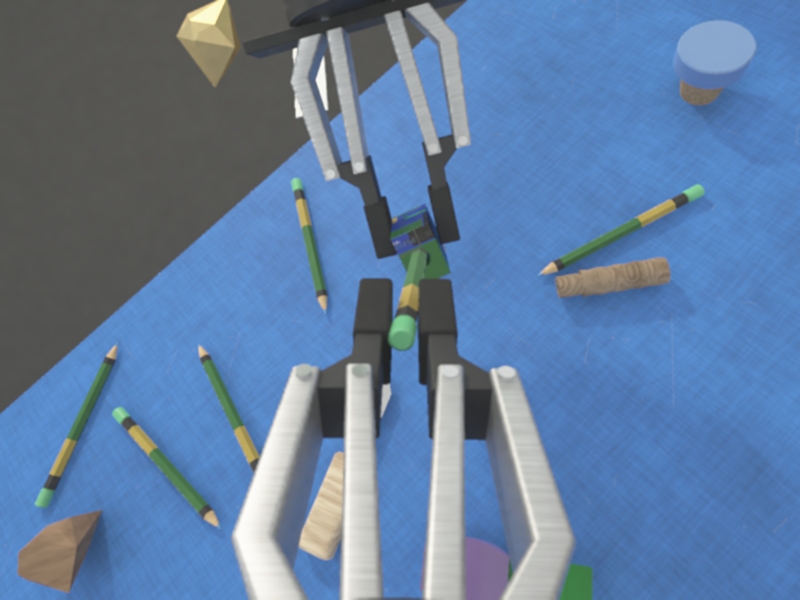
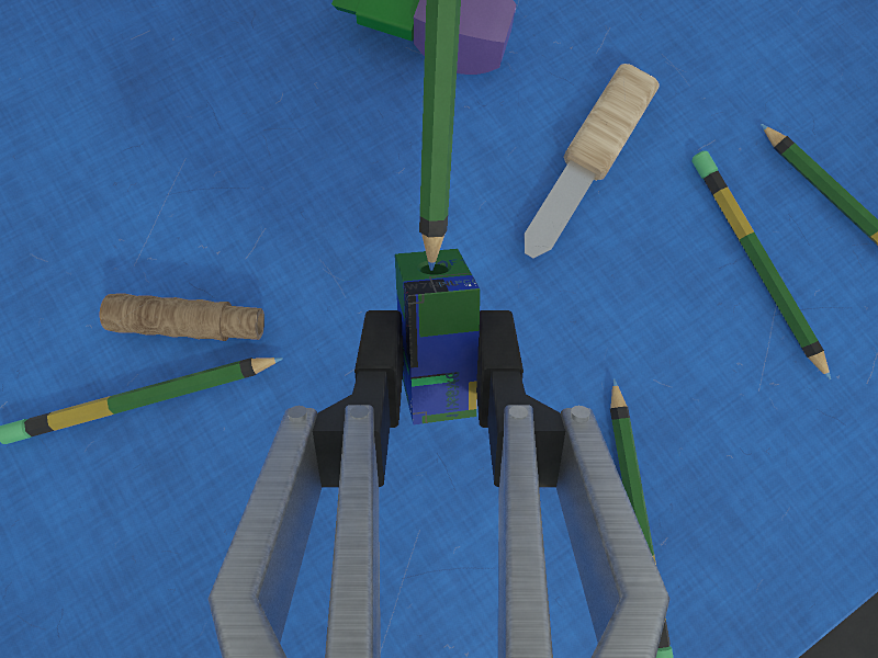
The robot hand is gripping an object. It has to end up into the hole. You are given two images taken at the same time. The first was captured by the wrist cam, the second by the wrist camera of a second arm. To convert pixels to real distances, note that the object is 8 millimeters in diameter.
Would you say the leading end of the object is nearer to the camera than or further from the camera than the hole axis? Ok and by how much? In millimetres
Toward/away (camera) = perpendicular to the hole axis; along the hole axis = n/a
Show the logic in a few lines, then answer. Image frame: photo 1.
Photo 1: leading end at (420, 249), hole at (422, 260)
Photo 2: leading end at (431, 269), hole at (434, 267)
Let g be the gap along the axis, d the offset away from photo 1's camera, and s the offset to the right in photo 1
s ≈ -0.2 mm
In photo 1 it looks -5.3 mm out along the axis: 0.31 g + 0.95 d = -5.3
In photo 2 it looks -0.8 mm out along the axis: 0.91 g + 0.42 d + 0.07 s = -0.8
Solving: g = 2.0 mm, d = -6.2 mm
=> nearer, 6.2 mm
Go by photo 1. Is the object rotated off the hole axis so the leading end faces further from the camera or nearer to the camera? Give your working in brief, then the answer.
If it were straight, the object would be seen about 17° from end-on
It's seen about 14° from end-on
Its tail end leans 17 - 14 = 3° nearer to the camera, so its leading end points further from the camera
=> further
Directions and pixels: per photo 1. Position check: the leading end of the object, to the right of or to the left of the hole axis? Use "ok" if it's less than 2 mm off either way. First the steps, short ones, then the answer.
Leading end at (420, 249), hole at (422, 260)
Gap along the axis ≈ 2.1 mm
Pushed straight in, it lands at (420, 248)
Its miss has a component of 0.4 px to the left
Scale that way ≈ 1.97 px/mm
Offset = 0.4 / 1.97 = 0.2 mm
=> ok
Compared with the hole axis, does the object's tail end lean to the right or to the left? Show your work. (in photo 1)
Leading end at (420, 249)
50 mm back along its center line: (415, 277)
If it were straight, that would be at (423, 284)
The difference has a component of 8.1 px to the left
At about 2.4 px/mm, that's 8.1 / 2.4 = 3.4 mm
Its tail end leans asin(3.4 / 50) = 4° that way, so its leading end points to the right
=> left
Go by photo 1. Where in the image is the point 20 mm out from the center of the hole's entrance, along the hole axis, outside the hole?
(423, 272)
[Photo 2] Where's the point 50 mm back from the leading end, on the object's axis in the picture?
(439, 90)
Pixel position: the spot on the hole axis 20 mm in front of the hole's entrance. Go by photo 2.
(433, 203)
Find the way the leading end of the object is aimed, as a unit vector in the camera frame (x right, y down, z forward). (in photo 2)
[-0.05, 0.82, 0.58]
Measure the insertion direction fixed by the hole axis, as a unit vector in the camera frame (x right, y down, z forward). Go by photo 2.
[0.01, 0.86, 0.51]
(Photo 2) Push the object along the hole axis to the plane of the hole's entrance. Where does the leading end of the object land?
(431, 276)
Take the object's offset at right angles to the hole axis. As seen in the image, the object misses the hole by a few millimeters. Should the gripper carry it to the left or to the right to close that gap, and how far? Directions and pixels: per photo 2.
To the right, 0.8 mm
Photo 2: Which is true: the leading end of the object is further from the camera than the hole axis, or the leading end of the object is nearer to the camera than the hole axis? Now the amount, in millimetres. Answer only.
nearer, 6.2 mm
